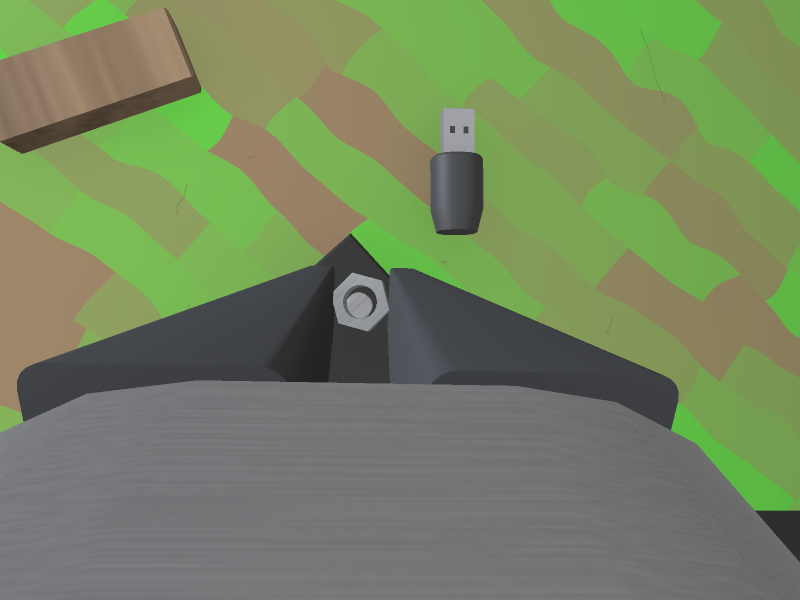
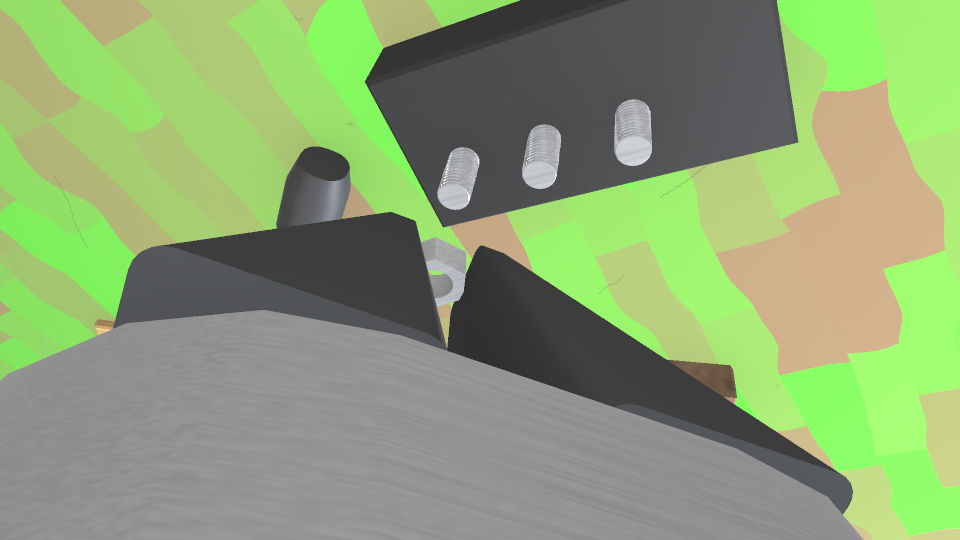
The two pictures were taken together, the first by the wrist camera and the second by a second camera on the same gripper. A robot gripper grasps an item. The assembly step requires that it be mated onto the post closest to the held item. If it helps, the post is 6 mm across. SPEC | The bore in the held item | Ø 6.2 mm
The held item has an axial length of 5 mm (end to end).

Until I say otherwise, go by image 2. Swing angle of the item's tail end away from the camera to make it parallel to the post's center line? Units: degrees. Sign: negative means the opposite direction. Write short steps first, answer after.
Leading end at (434, 261)
10 mm back along its center line: (431, 308)
If it were straight, that would be at (421, 305)
The difference has a component of 0.8 px away from the camera
At about 4.66 px/mm, that's 0.8 / 4.66 = 0.2 mm
Its tail end leans asin(0.2 / 10) = 1° that way, so its leading end points toward the camera
Answer: -1
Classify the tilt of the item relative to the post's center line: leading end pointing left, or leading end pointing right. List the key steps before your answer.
Leading end at (434, 261)
10 mm back along its center line: (431, 308)
If it were straight, that would be at (421, 305)
The difference has a component of 10.5 px right
At about 6.77 px/mm, that's 10.5 / 6.77 = 1.6 mm
Its tail end leans asin(1.6 / 10) = 9° that way, so its leading end points left
Answer: Left
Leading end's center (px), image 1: (362, 302)
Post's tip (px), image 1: (359, 305)
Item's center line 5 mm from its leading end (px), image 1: (360, 301)
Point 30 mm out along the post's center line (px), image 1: (366, 300)
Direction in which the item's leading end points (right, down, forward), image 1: [0.05, 0.04, 1.00]
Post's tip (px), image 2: (453, 197)
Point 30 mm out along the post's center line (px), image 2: (417, 318)
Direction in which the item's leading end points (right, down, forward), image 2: [0.00, -0.71, 0.70]
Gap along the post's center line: 17.2 mm
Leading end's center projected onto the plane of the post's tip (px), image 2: (453, 197)
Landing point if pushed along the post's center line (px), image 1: (359, 305)
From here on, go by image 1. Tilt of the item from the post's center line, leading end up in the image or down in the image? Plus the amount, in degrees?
0°
